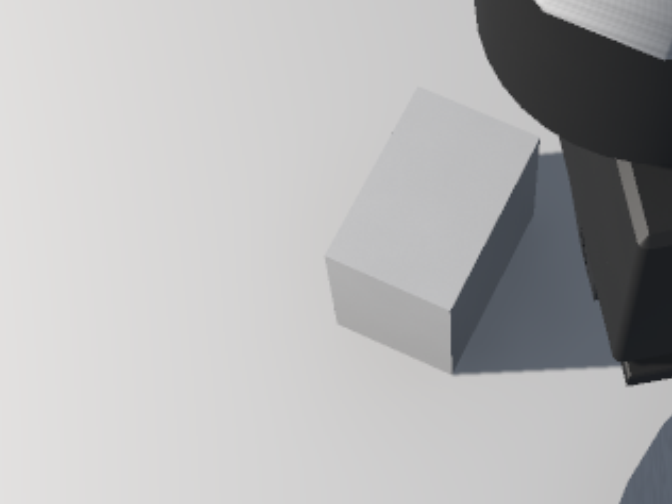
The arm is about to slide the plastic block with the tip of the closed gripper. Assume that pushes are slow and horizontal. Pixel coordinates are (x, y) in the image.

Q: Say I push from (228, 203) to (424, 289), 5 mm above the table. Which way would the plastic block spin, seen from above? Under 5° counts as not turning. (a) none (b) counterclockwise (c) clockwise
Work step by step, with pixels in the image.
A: In the image, it goes mostly right.
The center of mass is at (435, 233). Projected to the push's height, it's at (436, 261).
The push's line passes below the center of mass.
Pushing right, below the center of mass, turns it counterclockwise.
Answer: b
